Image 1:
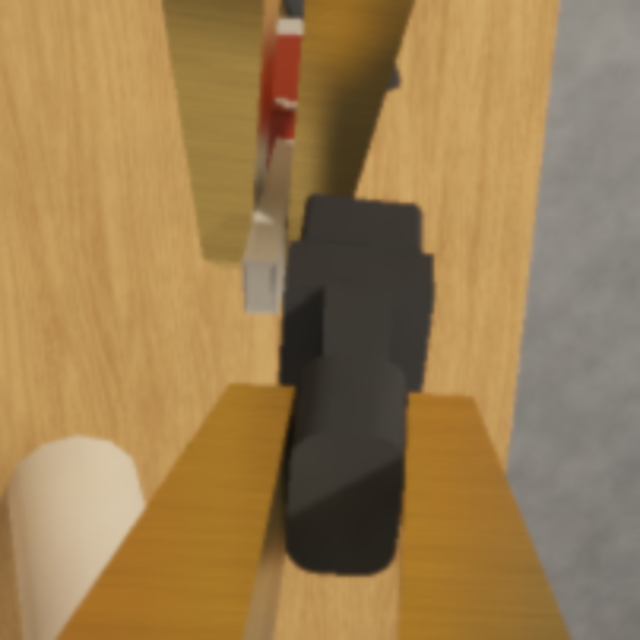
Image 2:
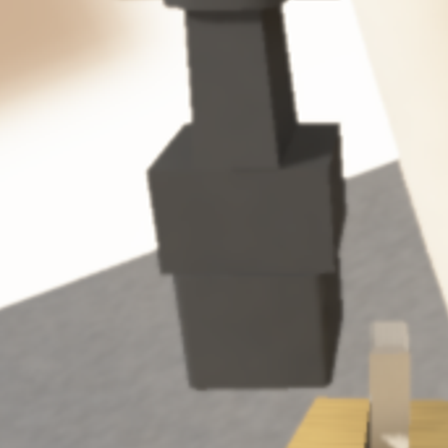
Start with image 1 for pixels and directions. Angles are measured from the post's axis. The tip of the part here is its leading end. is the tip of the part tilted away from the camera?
yes
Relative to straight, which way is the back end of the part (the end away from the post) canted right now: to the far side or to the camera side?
Camera side
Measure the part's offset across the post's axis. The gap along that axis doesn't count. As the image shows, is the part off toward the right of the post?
Yes
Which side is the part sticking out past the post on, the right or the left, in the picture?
right
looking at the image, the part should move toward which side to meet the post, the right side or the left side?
the left side
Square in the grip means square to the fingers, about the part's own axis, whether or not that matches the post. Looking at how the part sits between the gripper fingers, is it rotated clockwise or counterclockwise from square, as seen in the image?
Clockwise
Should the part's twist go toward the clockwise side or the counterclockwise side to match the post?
counterclockwise
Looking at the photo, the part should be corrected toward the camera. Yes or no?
No
